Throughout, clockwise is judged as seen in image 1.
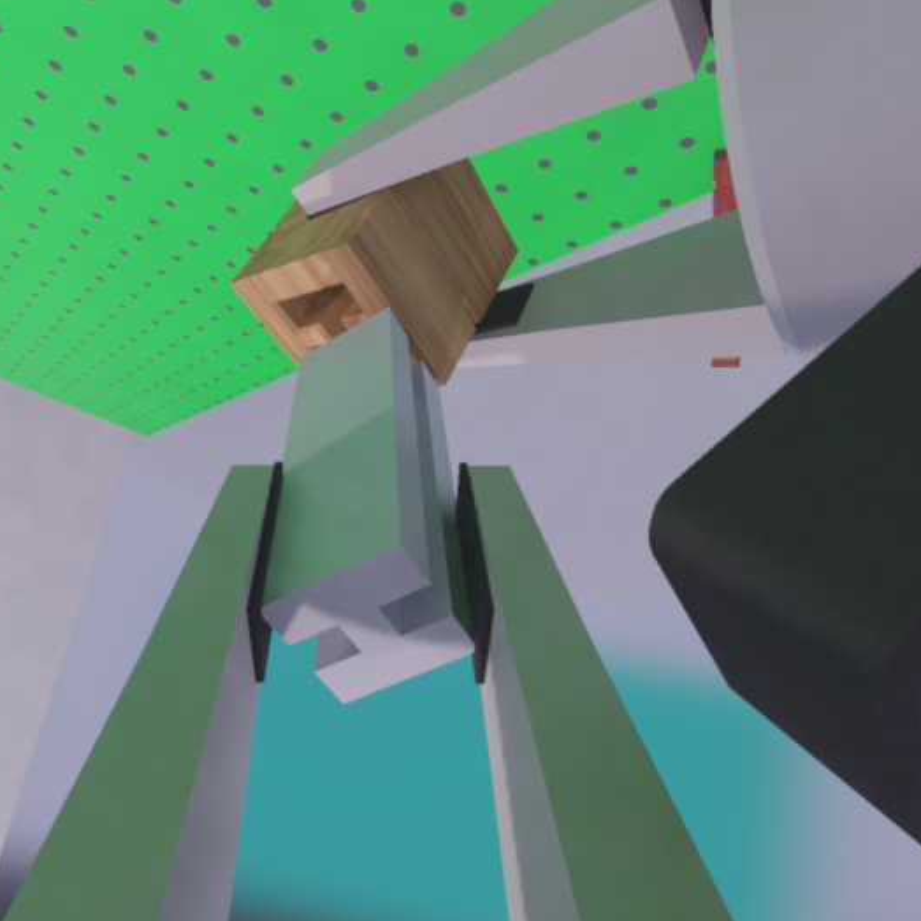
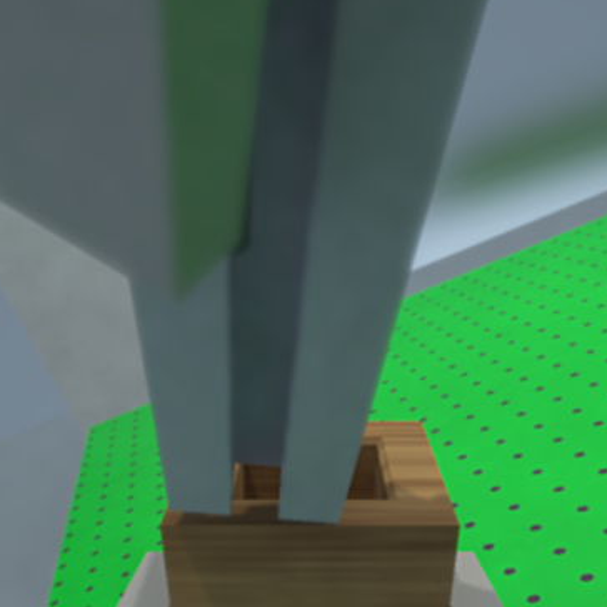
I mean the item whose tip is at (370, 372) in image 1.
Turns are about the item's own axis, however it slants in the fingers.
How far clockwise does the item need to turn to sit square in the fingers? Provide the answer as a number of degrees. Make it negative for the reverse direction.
31
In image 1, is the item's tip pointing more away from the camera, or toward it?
away
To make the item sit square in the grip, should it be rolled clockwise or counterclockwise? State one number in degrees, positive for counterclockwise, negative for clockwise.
-31
